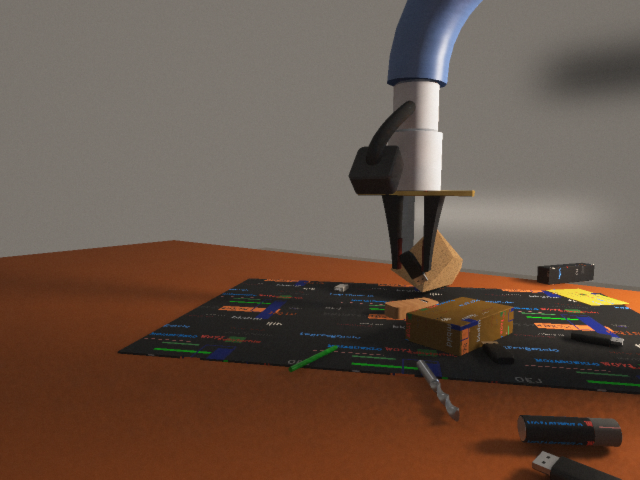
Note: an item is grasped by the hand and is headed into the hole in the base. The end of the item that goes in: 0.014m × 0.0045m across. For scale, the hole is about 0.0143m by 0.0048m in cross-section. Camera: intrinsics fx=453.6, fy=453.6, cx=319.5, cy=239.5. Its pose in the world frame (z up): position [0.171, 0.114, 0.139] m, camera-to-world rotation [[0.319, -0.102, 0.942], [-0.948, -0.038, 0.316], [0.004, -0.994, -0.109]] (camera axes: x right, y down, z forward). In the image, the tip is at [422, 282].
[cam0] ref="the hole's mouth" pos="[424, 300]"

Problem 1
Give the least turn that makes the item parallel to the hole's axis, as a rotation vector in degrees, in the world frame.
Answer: [33, 7, 0]
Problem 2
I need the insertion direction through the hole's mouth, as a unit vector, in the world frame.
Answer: [0.00, 0.00, -1.00]
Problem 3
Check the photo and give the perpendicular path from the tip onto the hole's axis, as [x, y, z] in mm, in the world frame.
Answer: [-3.2, -2.4, 0.0]
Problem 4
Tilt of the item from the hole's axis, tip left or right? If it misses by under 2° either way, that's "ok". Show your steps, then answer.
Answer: Tip at [422, 282]
30 mm back along its center line: [408, 260]
If it were straight, that would be at [423, 256]
The difference has a component of 14.8 px left
At about 0.89 px/mm, that's 14.8 / 0.89 = 16.6 mm
Its top leans asin(16.6 / 30) = 34° that way, so its tip points right
So: right
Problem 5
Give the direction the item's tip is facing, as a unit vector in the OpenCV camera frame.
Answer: [0.55, 0.83, 0.03]
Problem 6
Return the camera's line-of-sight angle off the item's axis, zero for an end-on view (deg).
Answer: 77
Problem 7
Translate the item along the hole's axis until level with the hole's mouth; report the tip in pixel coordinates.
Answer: [422, 300]
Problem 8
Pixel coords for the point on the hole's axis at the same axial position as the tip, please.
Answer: [424, 283]
